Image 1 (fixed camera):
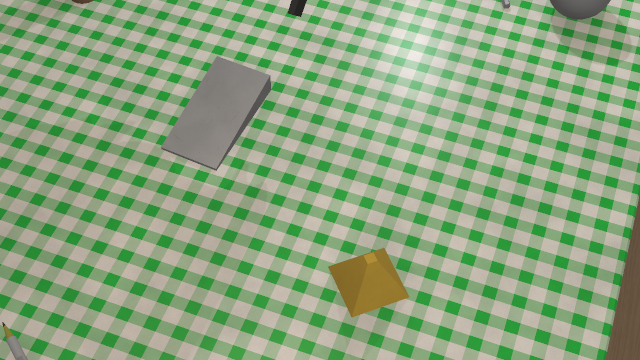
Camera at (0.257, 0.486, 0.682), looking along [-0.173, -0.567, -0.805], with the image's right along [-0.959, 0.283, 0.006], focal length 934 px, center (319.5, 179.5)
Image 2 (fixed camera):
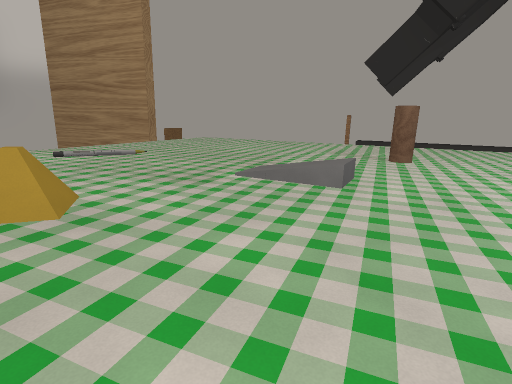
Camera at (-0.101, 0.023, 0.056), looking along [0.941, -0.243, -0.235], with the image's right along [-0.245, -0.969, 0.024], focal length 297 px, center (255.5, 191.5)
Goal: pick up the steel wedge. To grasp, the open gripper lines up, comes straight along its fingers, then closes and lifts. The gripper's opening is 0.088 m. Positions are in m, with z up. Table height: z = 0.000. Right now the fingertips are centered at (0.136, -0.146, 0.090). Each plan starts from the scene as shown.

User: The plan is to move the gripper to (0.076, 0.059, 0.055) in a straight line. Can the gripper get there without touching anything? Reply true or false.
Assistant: true

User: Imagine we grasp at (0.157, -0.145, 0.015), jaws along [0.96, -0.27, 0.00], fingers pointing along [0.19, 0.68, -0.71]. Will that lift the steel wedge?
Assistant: No

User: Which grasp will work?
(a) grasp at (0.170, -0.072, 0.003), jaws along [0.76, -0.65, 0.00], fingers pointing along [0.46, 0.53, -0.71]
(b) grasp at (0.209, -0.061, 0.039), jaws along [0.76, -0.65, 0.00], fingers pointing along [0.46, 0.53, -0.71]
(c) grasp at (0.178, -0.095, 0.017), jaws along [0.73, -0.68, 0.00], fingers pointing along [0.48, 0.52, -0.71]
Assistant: (c)

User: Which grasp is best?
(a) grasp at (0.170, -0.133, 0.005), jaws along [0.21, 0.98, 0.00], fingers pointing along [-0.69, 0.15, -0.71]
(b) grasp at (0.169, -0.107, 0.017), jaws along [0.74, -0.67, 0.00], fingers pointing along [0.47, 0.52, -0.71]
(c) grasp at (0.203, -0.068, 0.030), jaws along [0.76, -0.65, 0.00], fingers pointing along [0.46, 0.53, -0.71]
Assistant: (b)

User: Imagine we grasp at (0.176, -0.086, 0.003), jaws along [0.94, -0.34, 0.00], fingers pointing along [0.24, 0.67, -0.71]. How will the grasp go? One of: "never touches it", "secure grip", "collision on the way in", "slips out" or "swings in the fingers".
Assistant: collision on the way in

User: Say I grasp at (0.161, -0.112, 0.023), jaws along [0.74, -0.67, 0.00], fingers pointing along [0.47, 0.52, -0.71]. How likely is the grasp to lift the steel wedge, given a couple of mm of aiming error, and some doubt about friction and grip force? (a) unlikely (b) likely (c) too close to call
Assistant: c
